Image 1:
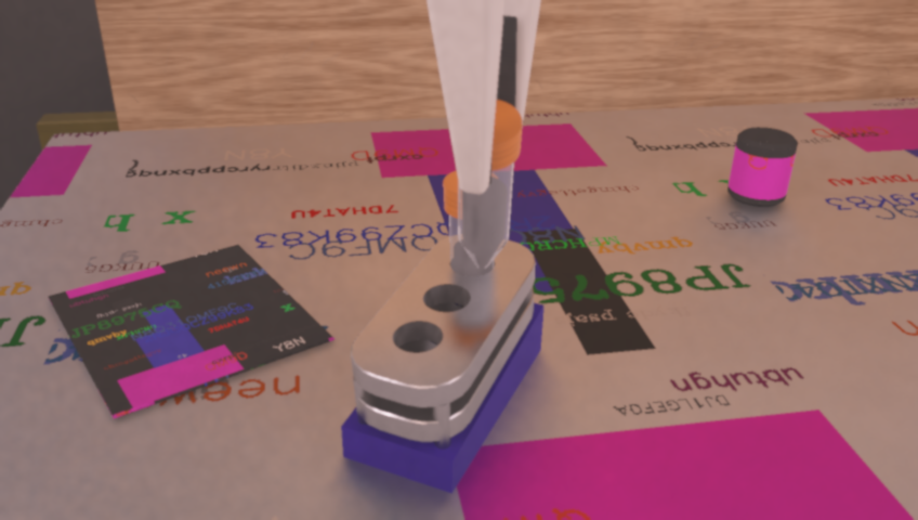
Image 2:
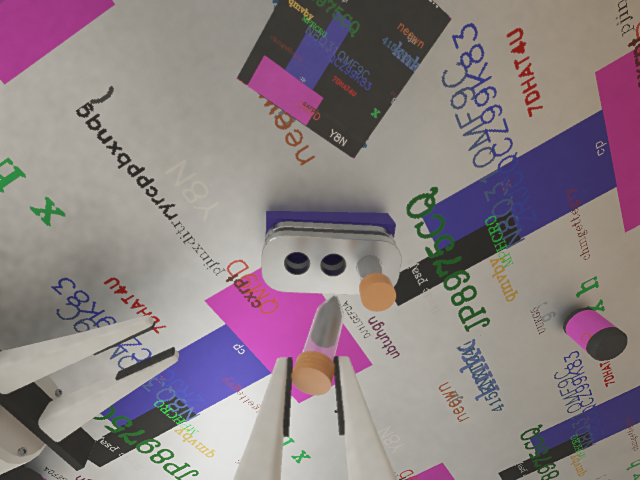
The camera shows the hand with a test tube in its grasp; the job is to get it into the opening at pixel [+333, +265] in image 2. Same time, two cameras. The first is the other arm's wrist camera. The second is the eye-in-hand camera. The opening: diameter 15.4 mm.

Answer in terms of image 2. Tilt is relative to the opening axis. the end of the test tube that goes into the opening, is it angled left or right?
right

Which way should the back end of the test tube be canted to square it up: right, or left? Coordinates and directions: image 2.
It should be canted right.

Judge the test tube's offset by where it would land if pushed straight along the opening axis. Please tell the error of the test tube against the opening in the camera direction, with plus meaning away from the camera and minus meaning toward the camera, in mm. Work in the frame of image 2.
+12.0 mm

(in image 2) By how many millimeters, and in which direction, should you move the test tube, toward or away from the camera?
12.0 mm toward the camera

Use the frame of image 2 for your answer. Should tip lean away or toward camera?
away

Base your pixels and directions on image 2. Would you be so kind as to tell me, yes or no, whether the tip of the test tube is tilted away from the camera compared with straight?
No
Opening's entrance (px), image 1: (446, 297)
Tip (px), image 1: (482, 264)
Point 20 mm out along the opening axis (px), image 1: (444, 245)
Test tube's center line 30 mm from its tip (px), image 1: (484, 195)
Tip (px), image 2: (335, 297)
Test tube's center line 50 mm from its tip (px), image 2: (314, 369)
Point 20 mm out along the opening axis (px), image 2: (335, 283)
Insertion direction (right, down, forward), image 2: [-0.03, -0.42, 0.91]
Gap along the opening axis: 15.3 mm
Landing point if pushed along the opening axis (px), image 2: (333, 282)
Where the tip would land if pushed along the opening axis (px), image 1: (482, 304)
